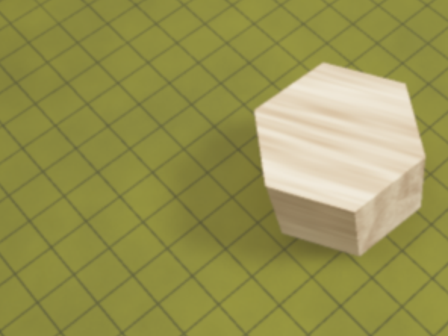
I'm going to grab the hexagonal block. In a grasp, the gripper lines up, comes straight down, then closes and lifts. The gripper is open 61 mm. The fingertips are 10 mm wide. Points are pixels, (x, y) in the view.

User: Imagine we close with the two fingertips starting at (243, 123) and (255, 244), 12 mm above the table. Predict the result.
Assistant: The fingers miss it, and close on air.
